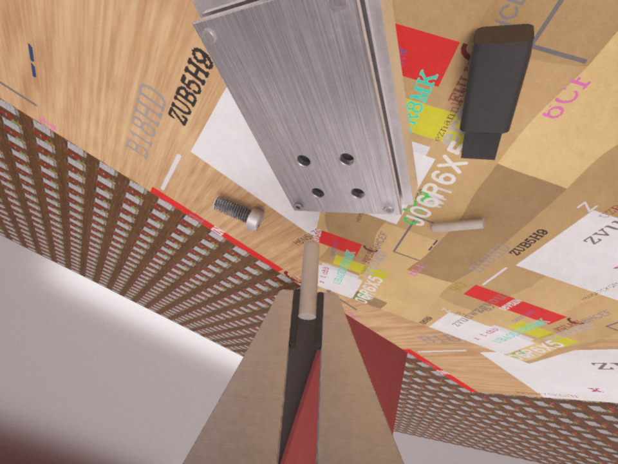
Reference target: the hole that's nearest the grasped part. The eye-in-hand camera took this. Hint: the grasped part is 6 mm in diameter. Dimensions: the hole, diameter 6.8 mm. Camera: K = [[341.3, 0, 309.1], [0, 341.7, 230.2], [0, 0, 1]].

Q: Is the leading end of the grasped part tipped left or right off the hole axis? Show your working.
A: Leading end at (312, 241)
30 mm back along its center line: (307, 315)
If it were straight, that would be at (283, 312)
The difference has a component of 23.0 px right
At about 2.97 px/mm, that's 23.0 / 2.97 = 7.7 mm
Its rear end leans asin(7.7 / 30) = 15° that way, so its leading end points left
So: left
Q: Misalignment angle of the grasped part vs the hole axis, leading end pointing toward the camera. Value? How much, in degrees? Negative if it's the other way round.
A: -5
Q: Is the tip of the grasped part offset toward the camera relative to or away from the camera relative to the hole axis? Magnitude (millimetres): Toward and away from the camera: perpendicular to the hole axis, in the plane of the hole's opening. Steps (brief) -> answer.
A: Leading end at (312, 241), hole at (346, 159)
Gap along the axis ≈ 48.8 mm
Pushed straight in, it lands at (346, 156)
Its miss has a component of 2.9 px toward the camera
Scale that way ≈ 1.58 px/mm
Offset = 2.9 / 1.58 = 1.8 mm
So: toward, 1.8 mm
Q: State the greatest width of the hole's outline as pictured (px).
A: 15 px
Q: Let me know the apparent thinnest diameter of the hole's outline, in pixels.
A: 11 px
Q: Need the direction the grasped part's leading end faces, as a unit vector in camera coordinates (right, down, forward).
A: [0.06, -0.81, 0.58]
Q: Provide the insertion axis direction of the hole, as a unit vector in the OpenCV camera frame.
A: [0.33, -0.79, 0.53]
